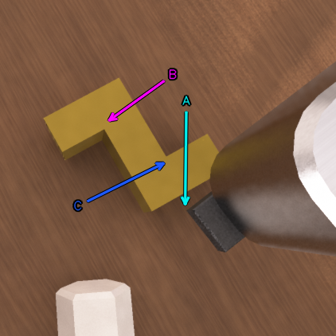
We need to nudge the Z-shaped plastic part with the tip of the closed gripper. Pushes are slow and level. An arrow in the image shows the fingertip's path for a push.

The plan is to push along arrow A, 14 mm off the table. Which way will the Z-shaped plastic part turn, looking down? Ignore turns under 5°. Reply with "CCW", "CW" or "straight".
CW
